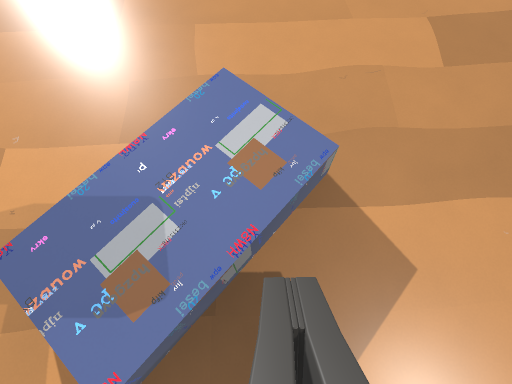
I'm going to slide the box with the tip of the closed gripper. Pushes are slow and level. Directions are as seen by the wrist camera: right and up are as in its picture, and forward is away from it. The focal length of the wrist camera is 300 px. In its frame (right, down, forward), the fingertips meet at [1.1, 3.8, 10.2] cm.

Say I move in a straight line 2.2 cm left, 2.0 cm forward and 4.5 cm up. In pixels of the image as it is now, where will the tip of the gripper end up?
[229, 175]

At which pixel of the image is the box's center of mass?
[183, 209]

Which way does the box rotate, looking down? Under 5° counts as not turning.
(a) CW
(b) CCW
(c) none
b
